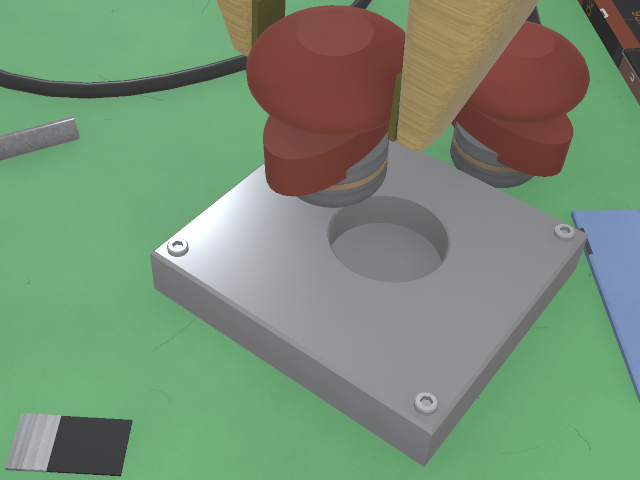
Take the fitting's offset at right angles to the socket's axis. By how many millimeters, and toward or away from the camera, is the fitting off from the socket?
11.8 mm away from the camera.

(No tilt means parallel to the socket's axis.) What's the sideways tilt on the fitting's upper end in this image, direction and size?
Left, 2°

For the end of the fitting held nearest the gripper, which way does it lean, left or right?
left

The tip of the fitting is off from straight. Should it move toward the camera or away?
toward

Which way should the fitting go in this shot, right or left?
It should go right.

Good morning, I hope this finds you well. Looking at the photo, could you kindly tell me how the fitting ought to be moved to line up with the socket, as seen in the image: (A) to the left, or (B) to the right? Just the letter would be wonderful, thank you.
B

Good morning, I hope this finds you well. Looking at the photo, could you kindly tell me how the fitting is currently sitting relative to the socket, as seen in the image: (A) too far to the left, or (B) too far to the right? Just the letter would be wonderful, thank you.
A
